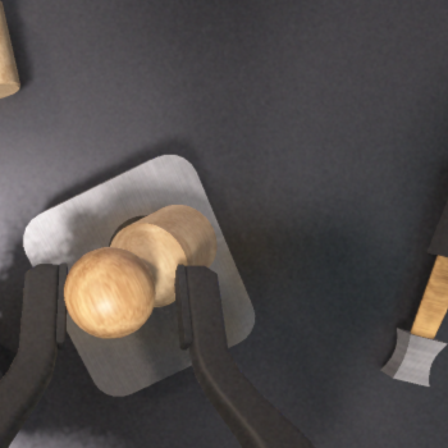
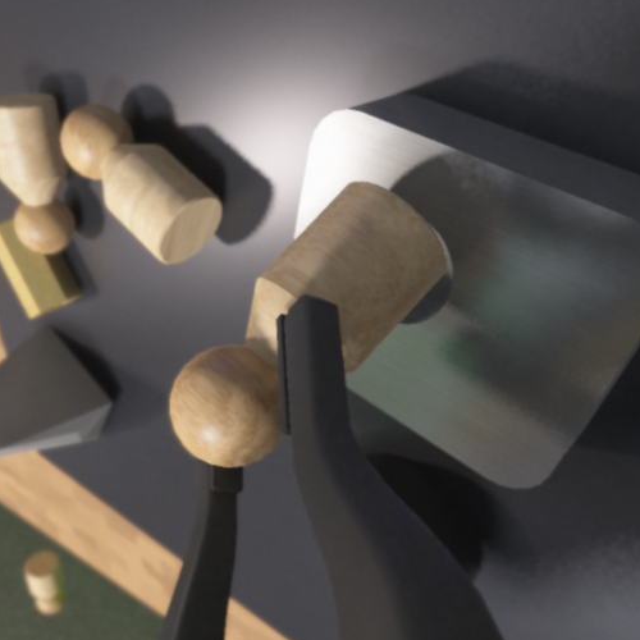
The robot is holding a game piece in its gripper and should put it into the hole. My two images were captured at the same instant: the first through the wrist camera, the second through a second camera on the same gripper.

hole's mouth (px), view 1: (144, 252)
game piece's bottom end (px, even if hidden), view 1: (180, 241)
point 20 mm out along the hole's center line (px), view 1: (156, 265)
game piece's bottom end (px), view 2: (395, 229)
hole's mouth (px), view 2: (396, 268)
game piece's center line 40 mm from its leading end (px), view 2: (210, 427)
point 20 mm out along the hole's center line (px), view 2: (321, 313)
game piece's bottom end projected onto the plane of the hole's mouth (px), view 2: (414, 219)
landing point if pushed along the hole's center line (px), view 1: (176, 239)
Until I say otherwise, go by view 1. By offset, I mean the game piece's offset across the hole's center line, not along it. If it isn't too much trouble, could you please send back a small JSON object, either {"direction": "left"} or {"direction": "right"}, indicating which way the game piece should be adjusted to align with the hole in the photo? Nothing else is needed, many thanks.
{"direction": "left"}
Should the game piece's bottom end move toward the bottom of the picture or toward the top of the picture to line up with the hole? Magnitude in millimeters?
down, 3.5 mm
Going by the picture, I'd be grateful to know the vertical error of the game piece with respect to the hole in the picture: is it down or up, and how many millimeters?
Up, 3.5 mm
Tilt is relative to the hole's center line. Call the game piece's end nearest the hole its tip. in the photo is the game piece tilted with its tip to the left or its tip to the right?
right
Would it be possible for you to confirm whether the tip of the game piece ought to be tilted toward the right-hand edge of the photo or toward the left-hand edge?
It ought to be tilted toward the left-hand edge.
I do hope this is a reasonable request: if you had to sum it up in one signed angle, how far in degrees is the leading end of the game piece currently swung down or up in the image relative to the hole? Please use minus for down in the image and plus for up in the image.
+9.5°
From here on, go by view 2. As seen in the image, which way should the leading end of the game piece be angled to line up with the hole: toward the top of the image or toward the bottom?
bottom
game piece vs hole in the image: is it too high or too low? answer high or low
high
